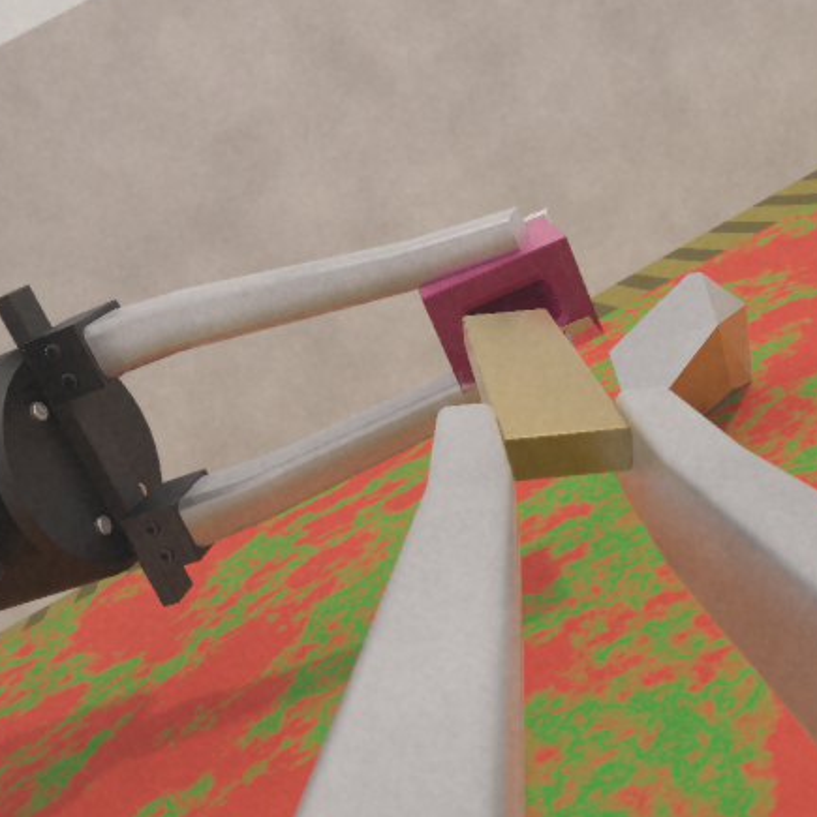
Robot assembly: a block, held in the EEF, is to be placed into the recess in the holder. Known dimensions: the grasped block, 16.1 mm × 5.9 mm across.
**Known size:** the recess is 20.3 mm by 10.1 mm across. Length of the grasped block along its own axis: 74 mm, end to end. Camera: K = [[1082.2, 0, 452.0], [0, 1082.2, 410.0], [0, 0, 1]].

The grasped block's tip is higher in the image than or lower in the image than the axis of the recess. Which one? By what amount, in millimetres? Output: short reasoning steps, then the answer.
Tip at x=505, y=327, recess at x=514, y=317
Gap along the axis ≈ 29.2 mm
Pushed straight in, it lands at x=491, y=299
Its miss has a component of 18.1 px up in the image
Scale that way ≈ 4.57 px/mm
Offset = 18.1 / 4.57 = 4.0 mm
=> higher, 4.0 mm

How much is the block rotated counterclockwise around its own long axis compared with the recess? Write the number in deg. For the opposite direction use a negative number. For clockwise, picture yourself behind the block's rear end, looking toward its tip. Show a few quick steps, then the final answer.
Across its tip, its midline runs from x=463, y=331 to x=547, y=323
Matched to the recess, that would run from x=466, y=344 to x=544, y=310
So it's rolled about 18° clockwise
=> -18

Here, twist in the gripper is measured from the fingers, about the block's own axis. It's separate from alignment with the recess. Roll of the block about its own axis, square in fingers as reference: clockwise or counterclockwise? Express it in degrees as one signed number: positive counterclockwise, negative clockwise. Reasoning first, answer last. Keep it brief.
Across its tip, its midline runs from x=463, y=331 to x=547, y=323
Square in the fingers, that would run from x=463, y=331 to x=547, y=323
So it's rolled about 0°
=> 0
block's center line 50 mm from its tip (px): x=542, y=401
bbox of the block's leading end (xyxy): [462, 308, 548, 346]
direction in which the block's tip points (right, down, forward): [-0.06, -0.29, 0.96]
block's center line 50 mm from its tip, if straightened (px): x=541, y=398
